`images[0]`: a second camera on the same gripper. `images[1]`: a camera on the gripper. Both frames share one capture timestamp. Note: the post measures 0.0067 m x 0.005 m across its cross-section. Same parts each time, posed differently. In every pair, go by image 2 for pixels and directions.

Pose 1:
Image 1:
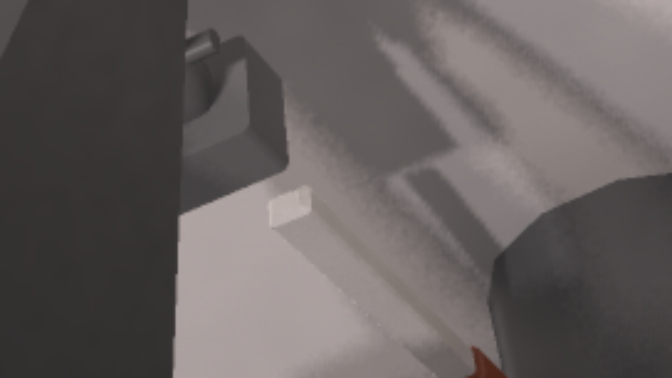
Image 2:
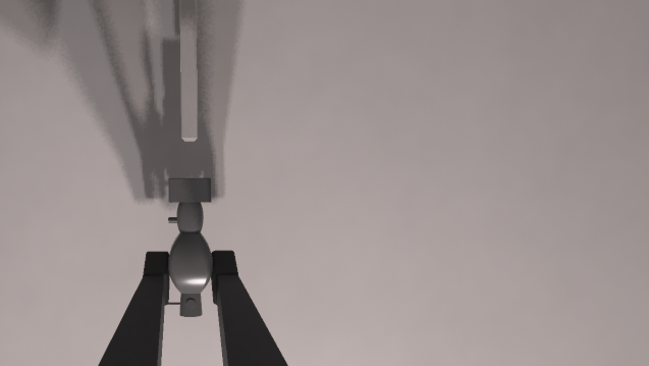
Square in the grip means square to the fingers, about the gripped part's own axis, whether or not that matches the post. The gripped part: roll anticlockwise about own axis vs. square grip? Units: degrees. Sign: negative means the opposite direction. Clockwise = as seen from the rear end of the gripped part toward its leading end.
0

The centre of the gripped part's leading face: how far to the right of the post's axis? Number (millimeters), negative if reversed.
0.0

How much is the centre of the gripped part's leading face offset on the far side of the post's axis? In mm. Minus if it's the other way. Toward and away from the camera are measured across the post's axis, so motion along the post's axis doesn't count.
0.0

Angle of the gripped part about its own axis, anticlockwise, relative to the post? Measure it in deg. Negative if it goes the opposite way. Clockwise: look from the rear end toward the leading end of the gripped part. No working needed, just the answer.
0

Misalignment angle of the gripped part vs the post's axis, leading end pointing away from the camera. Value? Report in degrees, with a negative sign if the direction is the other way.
0

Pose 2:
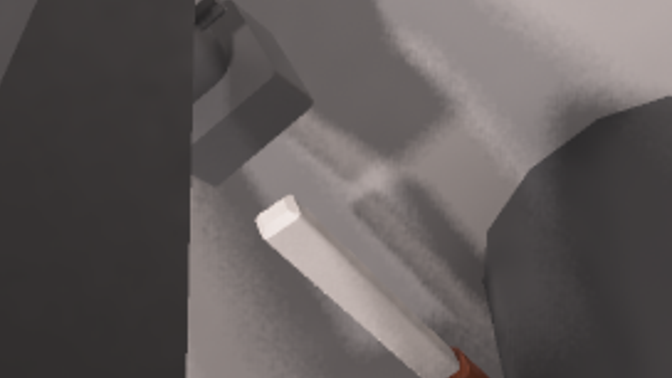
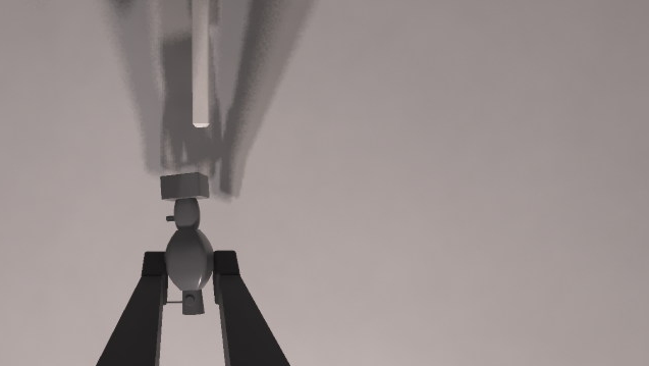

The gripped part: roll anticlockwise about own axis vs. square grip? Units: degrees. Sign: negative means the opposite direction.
18

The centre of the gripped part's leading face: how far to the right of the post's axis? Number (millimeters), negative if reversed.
-7.3

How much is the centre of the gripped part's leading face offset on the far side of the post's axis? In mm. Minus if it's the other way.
2.1

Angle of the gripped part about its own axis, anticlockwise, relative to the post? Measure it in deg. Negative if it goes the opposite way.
3

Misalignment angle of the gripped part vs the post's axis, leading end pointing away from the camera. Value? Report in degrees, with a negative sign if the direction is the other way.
8

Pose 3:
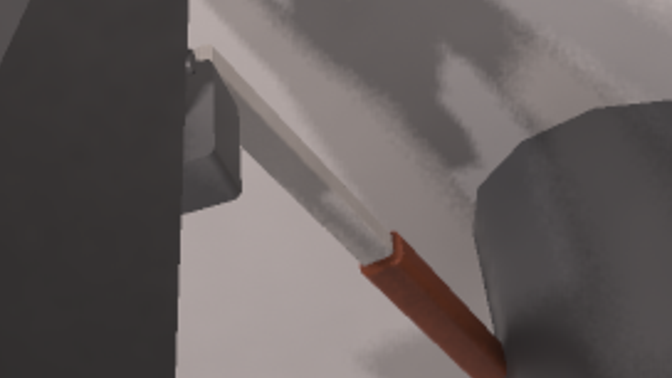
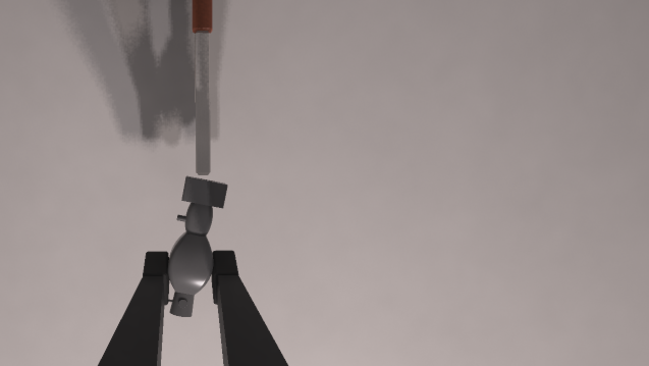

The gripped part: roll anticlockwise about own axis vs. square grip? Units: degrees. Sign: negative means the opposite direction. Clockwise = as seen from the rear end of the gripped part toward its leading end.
0

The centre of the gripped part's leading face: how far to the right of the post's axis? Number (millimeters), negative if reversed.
1.5

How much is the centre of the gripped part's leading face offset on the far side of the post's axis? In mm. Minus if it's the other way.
-20.7

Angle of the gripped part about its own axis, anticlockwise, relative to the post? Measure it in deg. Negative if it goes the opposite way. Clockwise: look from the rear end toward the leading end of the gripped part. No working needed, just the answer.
0

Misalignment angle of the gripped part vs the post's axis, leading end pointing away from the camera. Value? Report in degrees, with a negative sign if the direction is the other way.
-1

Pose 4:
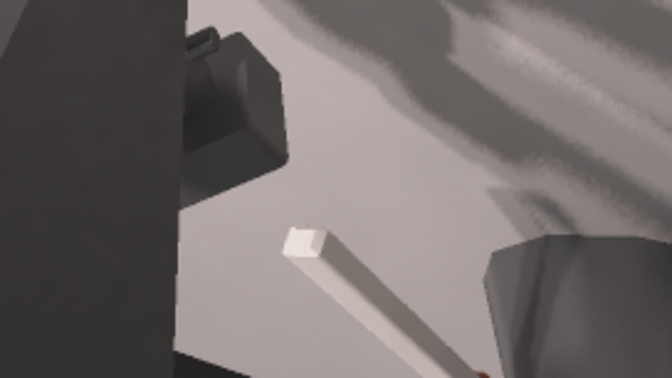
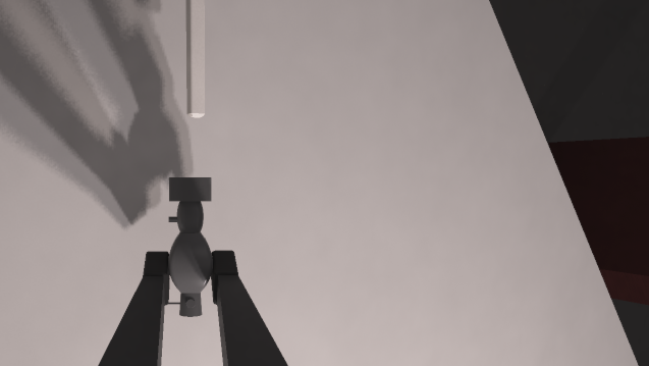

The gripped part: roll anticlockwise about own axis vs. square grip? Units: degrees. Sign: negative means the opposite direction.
0

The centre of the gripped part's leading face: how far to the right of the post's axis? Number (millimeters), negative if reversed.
-2.7

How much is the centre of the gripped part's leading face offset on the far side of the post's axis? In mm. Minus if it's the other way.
0.6

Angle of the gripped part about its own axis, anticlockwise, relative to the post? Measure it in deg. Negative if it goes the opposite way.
26

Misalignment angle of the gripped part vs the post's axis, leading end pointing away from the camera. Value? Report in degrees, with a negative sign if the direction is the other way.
1

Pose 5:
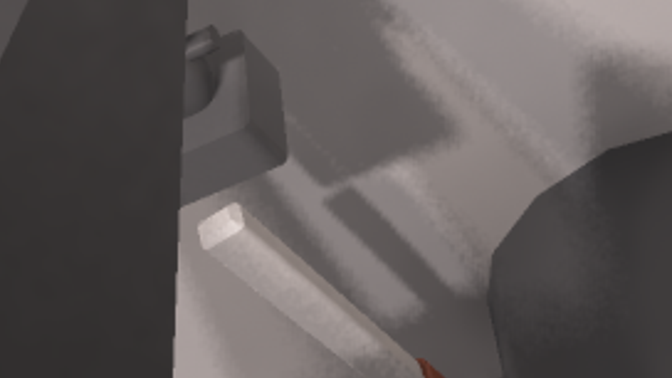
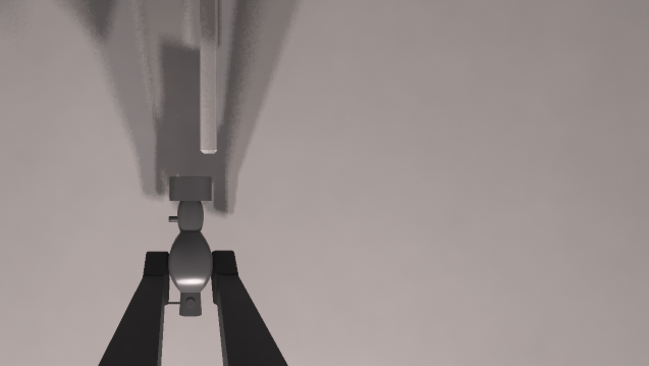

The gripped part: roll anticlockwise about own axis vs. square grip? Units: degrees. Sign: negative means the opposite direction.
0

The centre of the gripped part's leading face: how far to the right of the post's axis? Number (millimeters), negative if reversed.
-7.8

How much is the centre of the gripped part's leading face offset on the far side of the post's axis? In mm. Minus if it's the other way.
4.1

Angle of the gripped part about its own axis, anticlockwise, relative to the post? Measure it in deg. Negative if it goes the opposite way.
-11

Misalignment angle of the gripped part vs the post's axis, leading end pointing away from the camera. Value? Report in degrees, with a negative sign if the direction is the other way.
1
